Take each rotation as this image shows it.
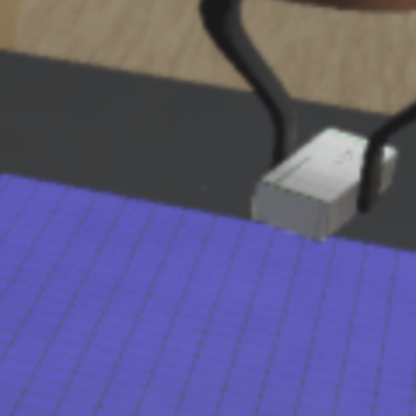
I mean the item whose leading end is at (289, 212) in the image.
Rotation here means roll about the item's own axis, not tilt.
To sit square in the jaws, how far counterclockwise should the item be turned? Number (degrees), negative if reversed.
4
